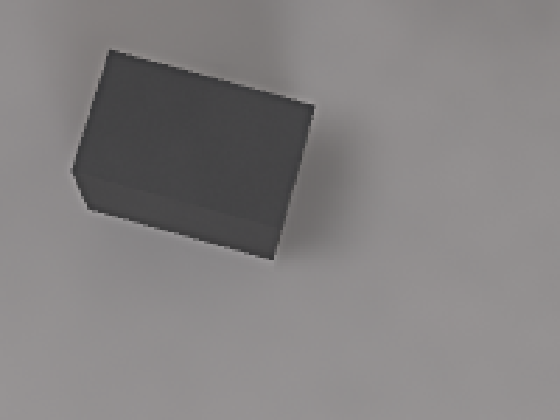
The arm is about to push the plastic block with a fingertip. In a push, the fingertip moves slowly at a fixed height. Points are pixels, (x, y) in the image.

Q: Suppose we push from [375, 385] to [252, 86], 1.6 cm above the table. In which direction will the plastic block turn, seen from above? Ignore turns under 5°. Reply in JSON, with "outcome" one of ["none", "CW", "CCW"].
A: {"outcome": "CCW"}

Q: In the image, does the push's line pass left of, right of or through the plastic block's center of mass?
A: Right of it

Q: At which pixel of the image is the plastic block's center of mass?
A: [195, 160]
